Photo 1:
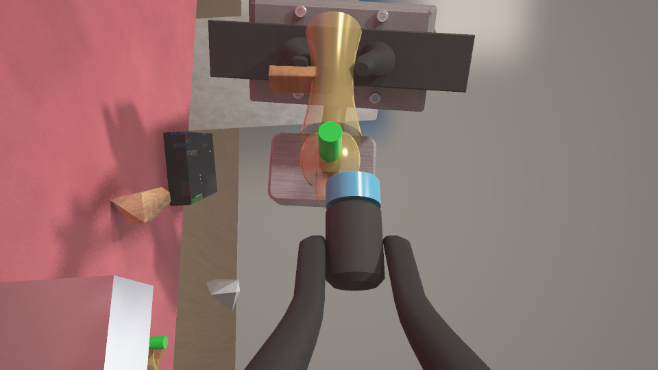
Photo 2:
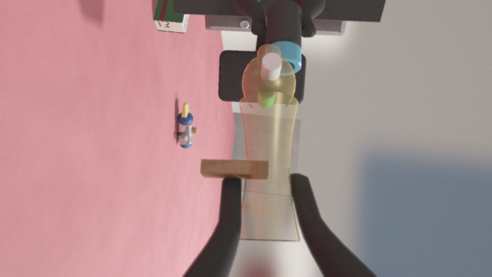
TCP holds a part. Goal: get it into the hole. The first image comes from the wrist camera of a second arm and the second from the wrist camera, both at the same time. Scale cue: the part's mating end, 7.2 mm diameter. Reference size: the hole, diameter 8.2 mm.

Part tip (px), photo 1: (328, 200)
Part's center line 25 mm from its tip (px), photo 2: (268, 125)
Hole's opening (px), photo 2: (282, 67)
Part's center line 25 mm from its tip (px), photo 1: (331, 118)
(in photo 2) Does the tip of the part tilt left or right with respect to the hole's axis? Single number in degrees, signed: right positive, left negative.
-1.4
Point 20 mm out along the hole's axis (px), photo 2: (281, 122)
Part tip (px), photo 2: (269, 49)
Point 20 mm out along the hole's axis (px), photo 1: (350, 111)
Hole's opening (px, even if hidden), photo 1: (352, 182)
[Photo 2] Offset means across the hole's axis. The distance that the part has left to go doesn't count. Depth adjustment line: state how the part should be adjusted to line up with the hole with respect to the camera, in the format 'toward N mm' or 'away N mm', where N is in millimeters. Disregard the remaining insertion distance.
away 11.3 mm
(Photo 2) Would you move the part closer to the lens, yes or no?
No
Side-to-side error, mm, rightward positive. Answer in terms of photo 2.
-4.7 mm
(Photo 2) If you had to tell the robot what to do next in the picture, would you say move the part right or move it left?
I'd say move it right.
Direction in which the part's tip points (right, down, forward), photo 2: [0.03, -0.96, 0.28]
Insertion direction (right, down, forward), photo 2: [0.06, -0.96, 0.29]
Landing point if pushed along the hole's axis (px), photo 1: (328, 200)
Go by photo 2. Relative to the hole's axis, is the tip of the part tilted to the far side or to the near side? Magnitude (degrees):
Near side, 0.8 deg
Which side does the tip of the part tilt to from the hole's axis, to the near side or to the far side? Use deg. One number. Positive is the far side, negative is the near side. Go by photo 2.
-0.8
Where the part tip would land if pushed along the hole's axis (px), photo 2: (269, 49)
